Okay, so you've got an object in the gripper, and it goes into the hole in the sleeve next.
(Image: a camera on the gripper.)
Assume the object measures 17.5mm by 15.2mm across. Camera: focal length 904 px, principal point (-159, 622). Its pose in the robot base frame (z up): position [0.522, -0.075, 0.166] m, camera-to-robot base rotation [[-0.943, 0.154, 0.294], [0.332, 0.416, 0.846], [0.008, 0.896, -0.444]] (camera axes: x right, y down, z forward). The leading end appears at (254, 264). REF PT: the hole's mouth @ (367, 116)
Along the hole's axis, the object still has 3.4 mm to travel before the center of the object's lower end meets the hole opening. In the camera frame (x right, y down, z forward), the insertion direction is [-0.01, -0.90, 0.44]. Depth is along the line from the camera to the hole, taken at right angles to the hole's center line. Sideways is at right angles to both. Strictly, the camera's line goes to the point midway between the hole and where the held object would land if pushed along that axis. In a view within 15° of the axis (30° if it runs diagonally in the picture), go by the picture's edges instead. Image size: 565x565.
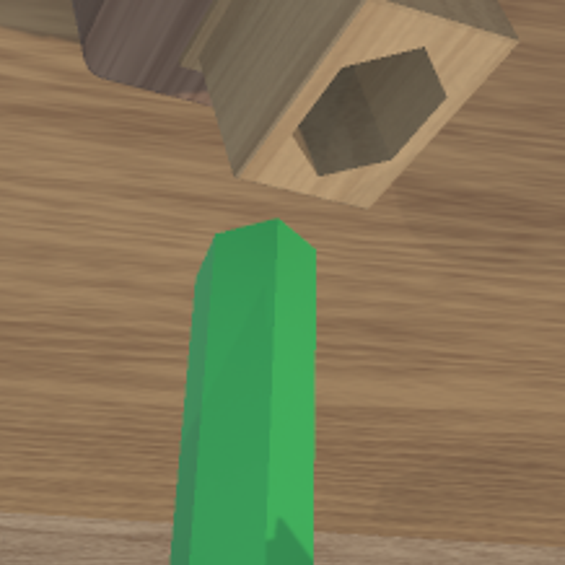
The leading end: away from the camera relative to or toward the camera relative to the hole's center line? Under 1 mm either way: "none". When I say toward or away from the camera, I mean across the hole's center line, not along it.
away
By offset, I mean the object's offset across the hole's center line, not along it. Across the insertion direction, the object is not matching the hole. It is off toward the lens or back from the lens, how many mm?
Back from the lens, 13.5 mm.
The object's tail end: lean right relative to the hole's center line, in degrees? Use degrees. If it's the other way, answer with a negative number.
-11
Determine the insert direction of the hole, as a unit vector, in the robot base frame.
[0.00, 0.00, -1.00]
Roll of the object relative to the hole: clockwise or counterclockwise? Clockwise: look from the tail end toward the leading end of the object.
counterclockwise
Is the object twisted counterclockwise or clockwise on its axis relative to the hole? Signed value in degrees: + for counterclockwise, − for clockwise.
+14
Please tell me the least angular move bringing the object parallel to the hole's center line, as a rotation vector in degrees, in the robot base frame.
[-4, -13, 0]
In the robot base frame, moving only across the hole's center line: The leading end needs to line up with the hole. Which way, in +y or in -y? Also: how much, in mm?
-y, 18.7 mm
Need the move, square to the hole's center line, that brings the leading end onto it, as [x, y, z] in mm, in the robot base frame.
[-14.2, -18.7, 0.0]
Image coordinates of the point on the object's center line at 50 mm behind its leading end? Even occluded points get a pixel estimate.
(240, 528)
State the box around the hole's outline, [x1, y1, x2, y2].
[295, 49, 444, 174]
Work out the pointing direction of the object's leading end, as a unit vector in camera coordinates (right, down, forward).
[0.23, -0.88, 0.42]
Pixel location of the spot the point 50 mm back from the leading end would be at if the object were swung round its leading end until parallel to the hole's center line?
(333, 535)
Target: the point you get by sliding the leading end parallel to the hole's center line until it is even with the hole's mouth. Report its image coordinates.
(249, 249)
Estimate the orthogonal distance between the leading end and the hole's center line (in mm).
23.5 mm
